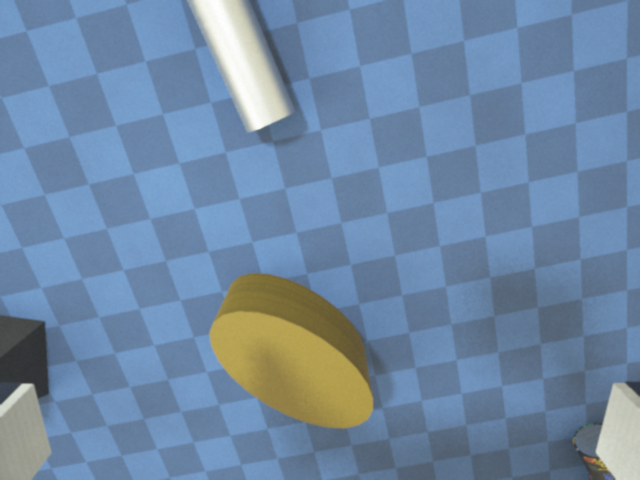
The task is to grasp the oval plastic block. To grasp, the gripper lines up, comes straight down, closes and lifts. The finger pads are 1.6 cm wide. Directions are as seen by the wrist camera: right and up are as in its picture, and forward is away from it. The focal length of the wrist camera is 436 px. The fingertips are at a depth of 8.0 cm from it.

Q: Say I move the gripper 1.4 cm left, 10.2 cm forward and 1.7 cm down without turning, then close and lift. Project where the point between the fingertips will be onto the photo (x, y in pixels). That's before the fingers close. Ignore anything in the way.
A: (287, 359)

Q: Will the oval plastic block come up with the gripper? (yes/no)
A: yes

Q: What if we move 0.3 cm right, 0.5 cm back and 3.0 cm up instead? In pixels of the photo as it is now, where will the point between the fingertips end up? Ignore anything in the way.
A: (341, 254)

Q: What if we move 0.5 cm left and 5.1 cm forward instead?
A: (304, 348)
